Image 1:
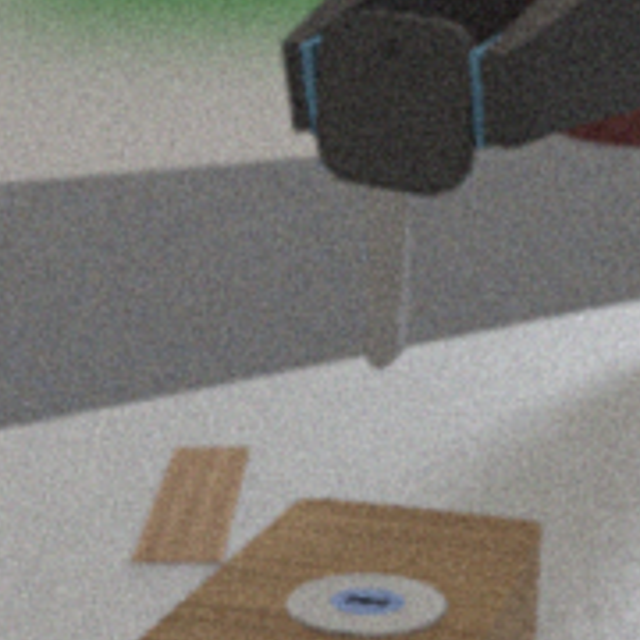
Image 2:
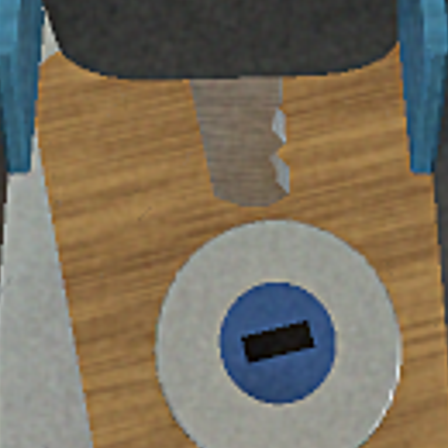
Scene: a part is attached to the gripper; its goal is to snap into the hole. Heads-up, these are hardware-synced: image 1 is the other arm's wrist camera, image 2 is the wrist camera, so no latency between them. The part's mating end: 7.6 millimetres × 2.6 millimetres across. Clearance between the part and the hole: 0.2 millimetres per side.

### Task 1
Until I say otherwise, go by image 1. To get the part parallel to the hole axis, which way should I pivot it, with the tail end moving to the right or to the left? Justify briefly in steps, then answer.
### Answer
Tip at (379, 366)
50 mm back along its center line: (399, 64)
If it were straight, that would be at (389, 62)
The difference has a component of 9.0 px to the right
At about 6.32 px/mm, that's 9.0 / 6.32 = 1.4 mm
Its tail end leans asin(1.4 / 50) = 2° that way, so its tip points to the left
=> Left
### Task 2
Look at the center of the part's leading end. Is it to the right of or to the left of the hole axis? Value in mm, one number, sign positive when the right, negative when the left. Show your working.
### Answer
Tip at (379, 366), hole at (367, 601)
Gap along the axis ≈ 44.0 mm
Pushed straight in, it lands at (372, 610)
Its miss has a component of 4.4 px to the right
Scale that way ≈ 5.66 px/mm
Offset = 4.4 / 5.66 = 0.8 mm
=> 0.8
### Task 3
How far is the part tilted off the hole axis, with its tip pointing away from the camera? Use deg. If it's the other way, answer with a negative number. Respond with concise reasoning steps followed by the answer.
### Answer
If it were straight, the part would be seen about 78° from end-on
It's seen about 73° from end-on
Its tail end leans 78 - 73 = 5° nearer to the camera, so its tip points further from the camera
=> 5
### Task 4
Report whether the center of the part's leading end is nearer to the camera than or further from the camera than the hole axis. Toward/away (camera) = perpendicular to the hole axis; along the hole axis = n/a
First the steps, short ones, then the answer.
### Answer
Image 1: tip at (379, 366), hole at (367, 601)
Image 2: tip at (255, 193), hole at (277, 342)
Let g be the gap along the axis, d the offset away from image 1's camera, and s the offset to the right in image 1
s ≈ 0.8 mm
In image 1 it looks 39.4 mm out along the axis: 0.93 g + 0.36 d = 39.4
In image 2 it looks 13.1 mm out along the axis: 0.22 g - 0.81 d - 0.54 s = 13.1
Solving: g = 44.2 mm, d = -4.7 mm
=> Nearer
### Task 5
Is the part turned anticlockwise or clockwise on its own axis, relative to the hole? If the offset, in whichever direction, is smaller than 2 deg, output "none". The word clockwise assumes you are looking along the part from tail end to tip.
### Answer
Clockwise
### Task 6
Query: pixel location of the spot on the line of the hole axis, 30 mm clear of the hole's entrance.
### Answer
(373, 439)
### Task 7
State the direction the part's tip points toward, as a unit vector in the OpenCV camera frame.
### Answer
[-0.09, 0.94, 0.33]
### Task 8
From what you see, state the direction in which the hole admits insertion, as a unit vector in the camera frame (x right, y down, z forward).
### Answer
[-0.06, 0.97, 0.24]
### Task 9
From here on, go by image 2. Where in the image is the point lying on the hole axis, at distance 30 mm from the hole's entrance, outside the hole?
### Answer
(283, 271)
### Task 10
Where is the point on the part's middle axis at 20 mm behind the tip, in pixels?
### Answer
(241, 108)
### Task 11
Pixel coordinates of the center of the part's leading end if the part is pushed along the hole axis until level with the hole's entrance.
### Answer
(252, 309)
